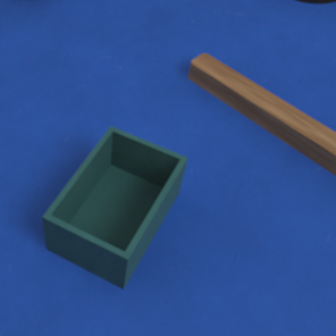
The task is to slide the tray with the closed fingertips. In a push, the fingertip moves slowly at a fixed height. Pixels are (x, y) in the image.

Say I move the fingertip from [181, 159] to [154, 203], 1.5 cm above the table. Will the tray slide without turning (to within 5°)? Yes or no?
No
